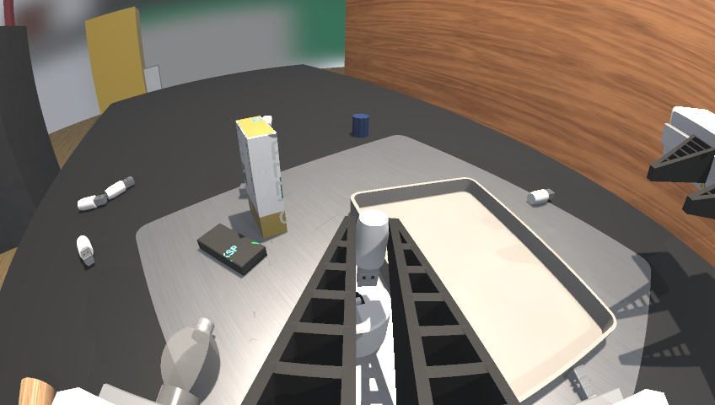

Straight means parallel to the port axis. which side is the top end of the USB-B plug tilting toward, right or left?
right

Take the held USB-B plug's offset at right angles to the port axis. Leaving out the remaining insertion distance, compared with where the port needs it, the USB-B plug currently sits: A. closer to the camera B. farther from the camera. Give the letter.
B

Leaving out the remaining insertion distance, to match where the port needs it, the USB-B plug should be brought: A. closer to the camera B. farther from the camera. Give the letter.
A

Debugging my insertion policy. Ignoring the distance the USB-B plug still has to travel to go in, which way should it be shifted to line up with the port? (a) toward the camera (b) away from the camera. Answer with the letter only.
a

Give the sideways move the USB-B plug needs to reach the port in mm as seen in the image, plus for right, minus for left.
-4.6 mm

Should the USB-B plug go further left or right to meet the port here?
left

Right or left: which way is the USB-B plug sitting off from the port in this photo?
right

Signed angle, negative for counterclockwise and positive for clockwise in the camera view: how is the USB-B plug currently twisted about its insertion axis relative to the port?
11°

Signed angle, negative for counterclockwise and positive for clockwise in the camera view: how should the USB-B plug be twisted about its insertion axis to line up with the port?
-11°

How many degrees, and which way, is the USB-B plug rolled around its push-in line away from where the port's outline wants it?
11° clockwise.
